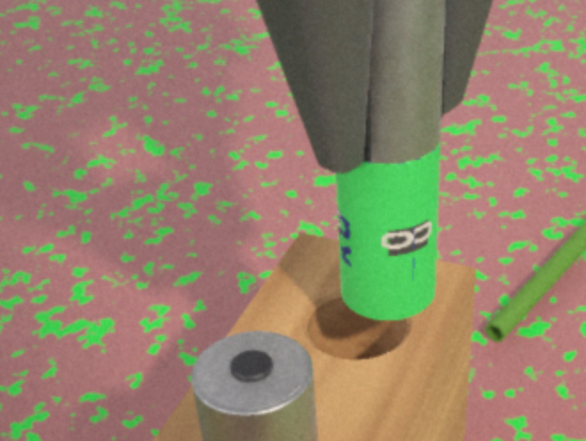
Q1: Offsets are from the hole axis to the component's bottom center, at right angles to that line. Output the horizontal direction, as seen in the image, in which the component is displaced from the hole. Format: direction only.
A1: right
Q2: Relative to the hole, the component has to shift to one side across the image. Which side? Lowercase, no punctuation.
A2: left
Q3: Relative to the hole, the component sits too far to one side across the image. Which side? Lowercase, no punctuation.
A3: right
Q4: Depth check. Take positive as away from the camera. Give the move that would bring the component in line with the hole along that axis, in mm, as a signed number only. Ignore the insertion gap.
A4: +1
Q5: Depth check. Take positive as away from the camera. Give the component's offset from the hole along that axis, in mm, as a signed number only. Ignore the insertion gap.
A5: -1
